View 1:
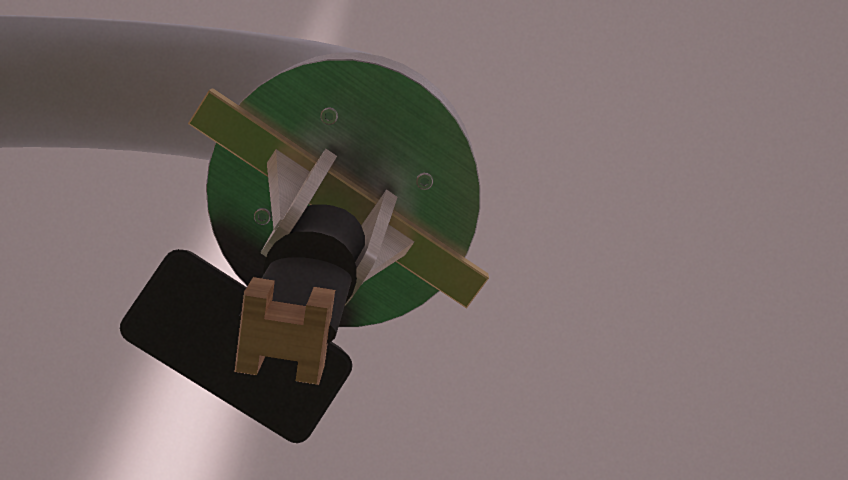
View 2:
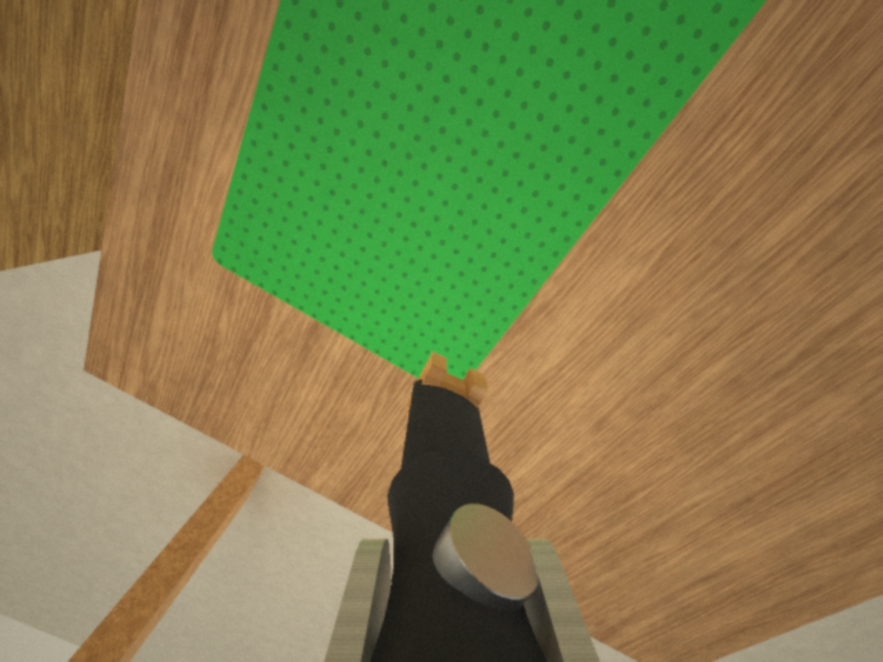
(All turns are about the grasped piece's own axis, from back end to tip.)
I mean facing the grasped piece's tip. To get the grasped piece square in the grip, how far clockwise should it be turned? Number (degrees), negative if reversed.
25
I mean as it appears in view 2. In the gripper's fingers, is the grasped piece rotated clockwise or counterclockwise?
clockwise
